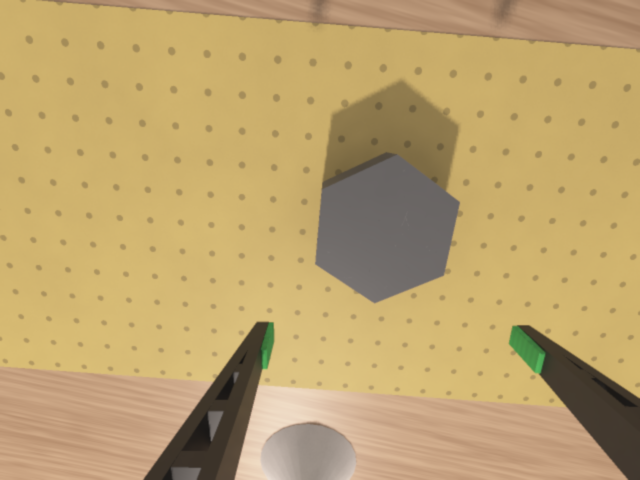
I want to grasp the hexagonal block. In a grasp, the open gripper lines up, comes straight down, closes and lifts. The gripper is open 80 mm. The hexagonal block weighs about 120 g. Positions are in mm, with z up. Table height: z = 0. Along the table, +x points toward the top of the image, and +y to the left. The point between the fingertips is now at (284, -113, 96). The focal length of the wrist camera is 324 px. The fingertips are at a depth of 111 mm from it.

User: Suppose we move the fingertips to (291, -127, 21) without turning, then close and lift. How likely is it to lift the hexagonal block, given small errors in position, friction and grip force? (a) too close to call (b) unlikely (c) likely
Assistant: a
